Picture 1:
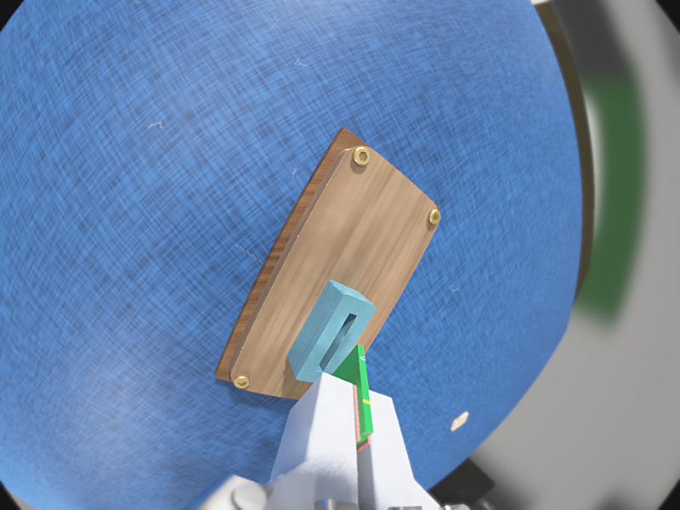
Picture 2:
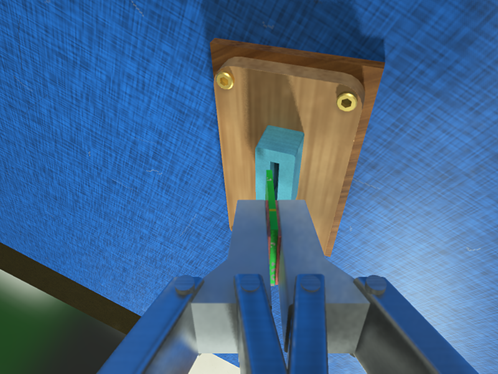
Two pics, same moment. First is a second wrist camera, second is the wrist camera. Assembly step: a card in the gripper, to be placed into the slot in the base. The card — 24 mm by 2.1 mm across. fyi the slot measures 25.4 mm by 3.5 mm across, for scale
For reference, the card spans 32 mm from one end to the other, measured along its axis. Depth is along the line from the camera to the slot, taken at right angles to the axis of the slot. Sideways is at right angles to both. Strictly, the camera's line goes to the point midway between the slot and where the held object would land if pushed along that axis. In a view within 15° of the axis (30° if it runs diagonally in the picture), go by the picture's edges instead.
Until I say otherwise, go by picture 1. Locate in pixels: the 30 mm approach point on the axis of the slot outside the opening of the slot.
[380, 402]
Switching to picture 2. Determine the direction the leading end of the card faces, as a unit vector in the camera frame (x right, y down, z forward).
[0.00, -0.57, 0.82]
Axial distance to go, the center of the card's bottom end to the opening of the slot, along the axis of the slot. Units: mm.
9.4 mm
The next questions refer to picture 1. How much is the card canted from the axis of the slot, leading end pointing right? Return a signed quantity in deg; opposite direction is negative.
22
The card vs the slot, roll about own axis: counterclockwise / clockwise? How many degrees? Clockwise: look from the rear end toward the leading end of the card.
counterclockwise, 1 deg
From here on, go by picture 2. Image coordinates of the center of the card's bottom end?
[268, 196]
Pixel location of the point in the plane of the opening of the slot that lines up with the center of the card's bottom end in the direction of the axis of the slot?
[275, 179]
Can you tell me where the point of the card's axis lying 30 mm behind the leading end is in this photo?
[272, 255]
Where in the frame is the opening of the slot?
[273, 185]
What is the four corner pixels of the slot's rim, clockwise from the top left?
[269, 161], [278, 163], [276, 206], [268, 204]
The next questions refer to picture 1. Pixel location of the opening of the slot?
[336, 344]
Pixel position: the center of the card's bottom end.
[340, 368]
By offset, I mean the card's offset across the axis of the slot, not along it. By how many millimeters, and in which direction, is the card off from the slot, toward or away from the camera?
1.5 mm away from the camera
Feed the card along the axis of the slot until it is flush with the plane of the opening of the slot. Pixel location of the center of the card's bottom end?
[329, 352]
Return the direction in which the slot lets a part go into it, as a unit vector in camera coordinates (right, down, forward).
[-0.41, -0.27, 0.87]
